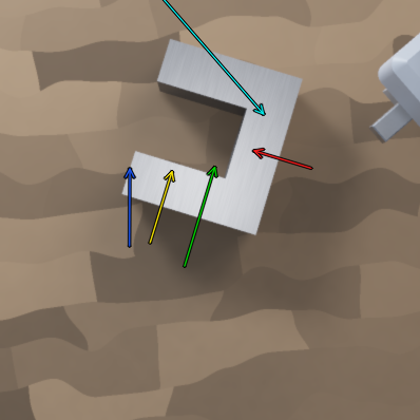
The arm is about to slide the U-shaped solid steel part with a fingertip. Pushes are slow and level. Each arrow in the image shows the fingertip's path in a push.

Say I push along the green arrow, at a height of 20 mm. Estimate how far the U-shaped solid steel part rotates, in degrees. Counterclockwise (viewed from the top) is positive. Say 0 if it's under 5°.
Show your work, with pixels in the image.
The push goes from (184, 266) to (214, 167).
In the image, it goes mostly up.
The center of mass is at (220, 142).
The push's line passes through the center of mass.
Pushing up, through the center of mass, slides it with almost no turn.
Answer: 0
